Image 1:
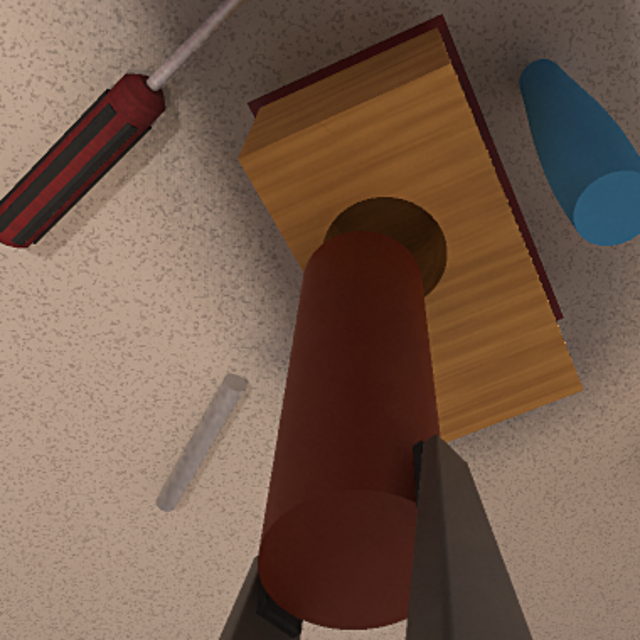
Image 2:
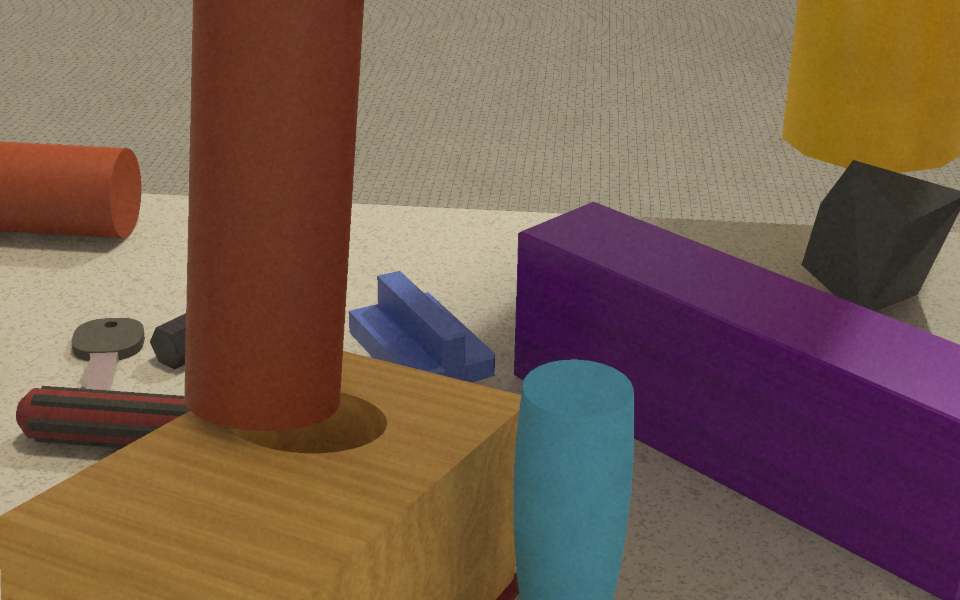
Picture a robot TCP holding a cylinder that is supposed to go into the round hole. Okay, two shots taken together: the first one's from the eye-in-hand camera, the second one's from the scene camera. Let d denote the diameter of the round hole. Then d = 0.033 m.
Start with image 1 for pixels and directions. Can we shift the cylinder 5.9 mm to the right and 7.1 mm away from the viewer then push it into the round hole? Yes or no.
No. That move goes the wrong way. Shift the cylinder 5.9 mm to the right and 7.1 mm toward the viewer. Then push it straight in.
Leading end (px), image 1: [362, 285]
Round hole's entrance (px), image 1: [385, 255]
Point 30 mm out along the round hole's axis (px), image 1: [387, 311]
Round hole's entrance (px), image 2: [307, 418]
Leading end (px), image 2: [262, 399]
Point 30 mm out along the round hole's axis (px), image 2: [314, 280]
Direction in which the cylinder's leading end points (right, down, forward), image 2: [-0.09, 0.95, 0.31]
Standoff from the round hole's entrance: 3.7 mm
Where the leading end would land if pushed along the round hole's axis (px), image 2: [262, 415]
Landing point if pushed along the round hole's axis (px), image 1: [362, 279]
